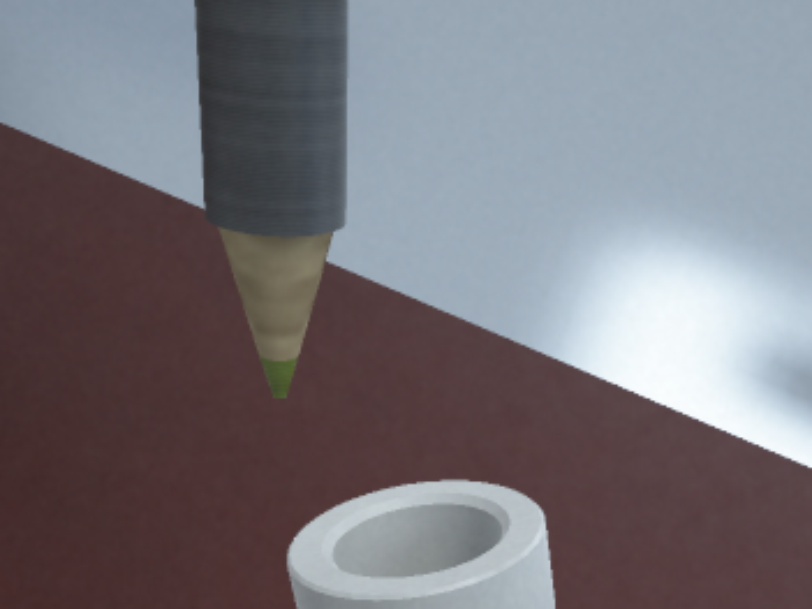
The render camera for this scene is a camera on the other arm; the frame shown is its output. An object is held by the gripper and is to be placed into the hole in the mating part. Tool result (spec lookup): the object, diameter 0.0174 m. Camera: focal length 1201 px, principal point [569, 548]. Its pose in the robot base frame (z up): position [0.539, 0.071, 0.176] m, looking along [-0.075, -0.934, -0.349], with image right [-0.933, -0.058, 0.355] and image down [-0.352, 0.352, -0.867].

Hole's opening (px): [416, 532]
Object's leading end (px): [279, 396]
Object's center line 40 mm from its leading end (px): [273, 85]
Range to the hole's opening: 13.0 cm
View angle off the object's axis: 68 degrees
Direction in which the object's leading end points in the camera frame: [-0.10, 0.87, 0.48]
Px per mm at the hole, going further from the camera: 4.0
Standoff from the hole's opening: 3.4 mm
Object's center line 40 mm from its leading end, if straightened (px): [211, 83]
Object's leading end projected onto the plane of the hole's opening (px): [284, 419]
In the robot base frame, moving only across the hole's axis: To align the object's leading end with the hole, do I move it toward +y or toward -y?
+y
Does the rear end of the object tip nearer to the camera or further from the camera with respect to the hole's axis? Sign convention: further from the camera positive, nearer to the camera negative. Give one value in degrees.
-4
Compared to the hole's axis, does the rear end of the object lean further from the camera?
No
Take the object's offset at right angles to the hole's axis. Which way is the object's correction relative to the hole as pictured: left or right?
Right
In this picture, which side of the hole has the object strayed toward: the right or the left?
It has strayed toward the left.
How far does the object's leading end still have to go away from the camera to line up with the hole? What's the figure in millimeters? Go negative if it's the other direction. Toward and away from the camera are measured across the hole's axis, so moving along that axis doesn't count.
-43.9
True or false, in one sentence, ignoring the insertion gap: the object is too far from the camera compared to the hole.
True, it is too far from the camera.
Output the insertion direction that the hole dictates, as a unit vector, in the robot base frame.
[-0.44, -0.11, -0.89]
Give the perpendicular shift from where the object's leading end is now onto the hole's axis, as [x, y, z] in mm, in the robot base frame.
[-24.0, 38.3, 6.9]
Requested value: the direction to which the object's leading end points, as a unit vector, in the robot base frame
[-0.25, -0.13, -0.96]
